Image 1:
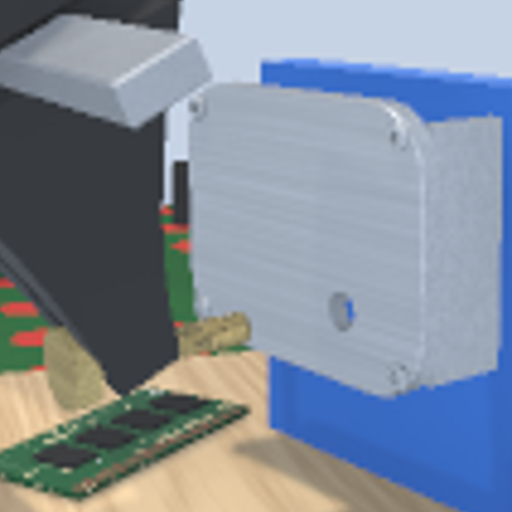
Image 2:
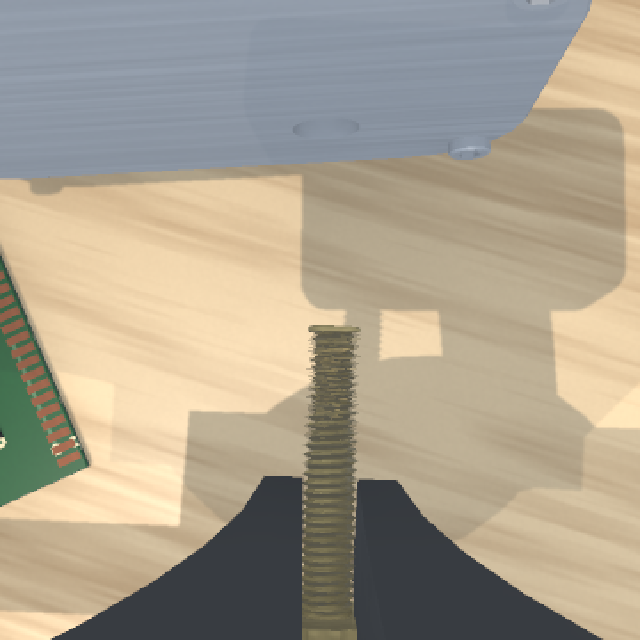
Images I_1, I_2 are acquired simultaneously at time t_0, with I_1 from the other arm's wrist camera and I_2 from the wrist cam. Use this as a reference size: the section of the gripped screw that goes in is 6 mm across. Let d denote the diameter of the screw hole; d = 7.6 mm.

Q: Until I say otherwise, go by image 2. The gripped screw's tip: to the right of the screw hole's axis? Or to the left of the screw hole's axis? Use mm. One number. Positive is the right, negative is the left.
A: 0
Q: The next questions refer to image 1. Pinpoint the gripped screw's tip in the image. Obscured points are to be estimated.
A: (243, 327)
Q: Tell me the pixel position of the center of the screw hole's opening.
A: (341, 311)
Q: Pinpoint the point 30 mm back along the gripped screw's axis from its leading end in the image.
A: (90, 363)
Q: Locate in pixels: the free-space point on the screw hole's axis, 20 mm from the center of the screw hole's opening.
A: (254, 330)
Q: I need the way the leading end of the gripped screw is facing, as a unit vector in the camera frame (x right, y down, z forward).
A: [0.88, -0.17, 0.45]
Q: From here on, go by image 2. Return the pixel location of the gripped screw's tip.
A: (334, 327)
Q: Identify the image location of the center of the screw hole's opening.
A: (326, 128)
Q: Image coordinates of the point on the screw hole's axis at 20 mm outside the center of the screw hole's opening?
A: (334, 306)
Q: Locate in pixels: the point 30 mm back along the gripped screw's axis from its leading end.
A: (325, 606)
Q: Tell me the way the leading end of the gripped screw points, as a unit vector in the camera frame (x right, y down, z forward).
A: [0.03, -1.00, 0.04]
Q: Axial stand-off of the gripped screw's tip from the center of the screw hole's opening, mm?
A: 22 mm
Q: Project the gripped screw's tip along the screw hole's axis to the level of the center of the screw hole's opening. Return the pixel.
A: (324, 126)
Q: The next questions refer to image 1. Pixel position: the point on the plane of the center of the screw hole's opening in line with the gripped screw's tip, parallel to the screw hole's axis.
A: (340, 306)
